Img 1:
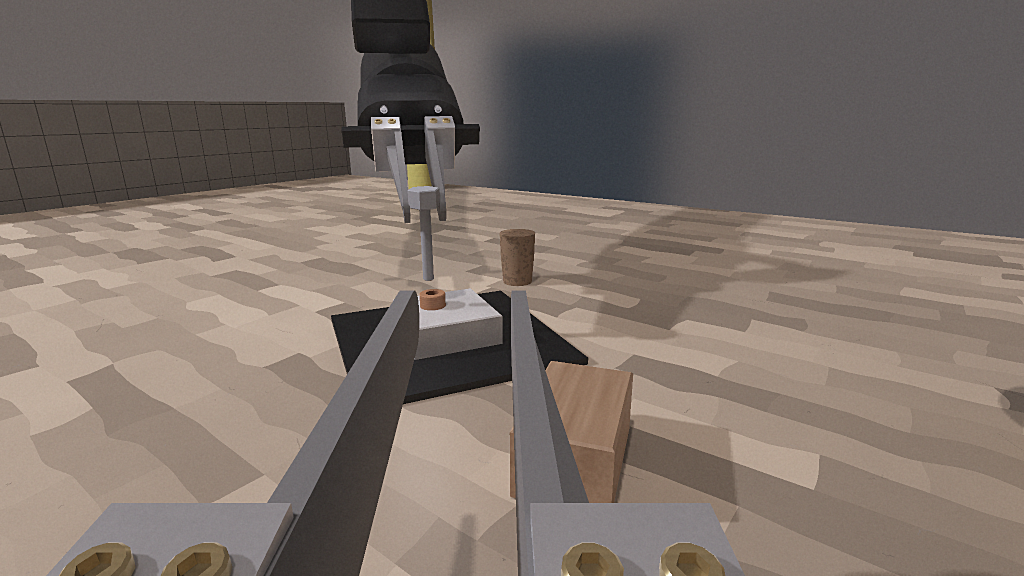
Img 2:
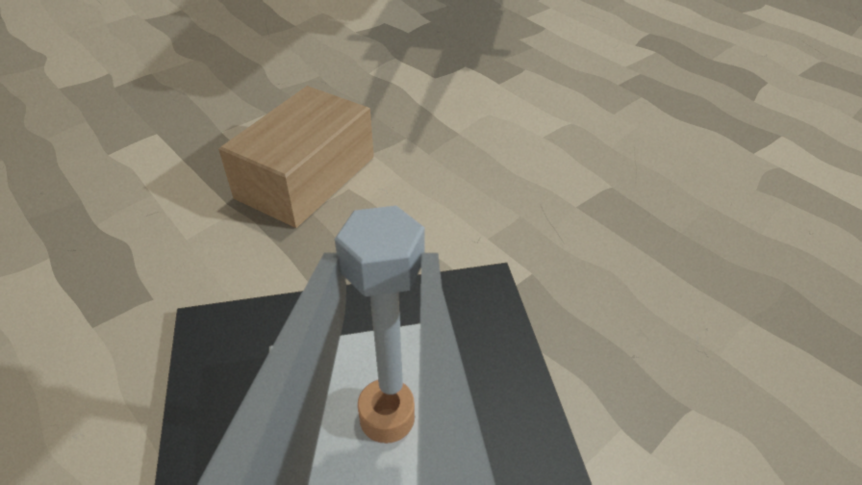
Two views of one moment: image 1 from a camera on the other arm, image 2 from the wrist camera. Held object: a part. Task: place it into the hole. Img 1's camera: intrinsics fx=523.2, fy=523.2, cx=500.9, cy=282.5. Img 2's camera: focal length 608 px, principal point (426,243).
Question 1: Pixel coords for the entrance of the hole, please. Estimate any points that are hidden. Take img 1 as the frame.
(432,292)

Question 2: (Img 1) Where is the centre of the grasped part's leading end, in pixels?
(428,279)

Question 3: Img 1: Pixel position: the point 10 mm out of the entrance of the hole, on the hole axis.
(431,275)

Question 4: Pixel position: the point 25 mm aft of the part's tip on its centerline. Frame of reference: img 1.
(426,235)

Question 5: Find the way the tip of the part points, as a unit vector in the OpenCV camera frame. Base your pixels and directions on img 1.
[0.00, 0.94, 0.35]

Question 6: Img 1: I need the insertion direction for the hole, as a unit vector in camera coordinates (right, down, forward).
[0.01, 0.95, 0.31]

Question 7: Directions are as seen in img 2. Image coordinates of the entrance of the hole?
(385,402)

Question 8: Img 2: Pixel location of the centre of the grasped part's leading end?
(390,385)

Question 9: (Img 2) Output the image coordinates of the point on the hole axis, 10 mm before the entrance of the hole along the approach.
(383,380)

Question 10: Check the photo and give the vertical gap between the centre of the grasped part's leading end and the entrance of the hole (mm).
7.7 mm

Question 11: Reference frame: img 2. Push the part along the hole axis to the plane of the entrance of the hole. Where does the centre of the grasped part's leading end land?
(392,401)

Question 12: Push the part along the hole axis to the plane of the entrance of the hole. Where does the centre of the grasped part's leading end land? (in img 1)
(429,293)

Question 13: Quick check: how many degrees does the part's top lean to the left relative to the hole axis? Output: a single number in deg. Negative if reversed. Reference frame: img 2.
0

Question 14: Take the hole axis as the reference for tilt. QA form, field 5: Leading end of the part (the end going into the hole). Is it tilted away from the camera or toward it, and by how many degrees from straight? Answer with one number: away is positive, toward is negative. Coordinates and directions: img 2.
-2°
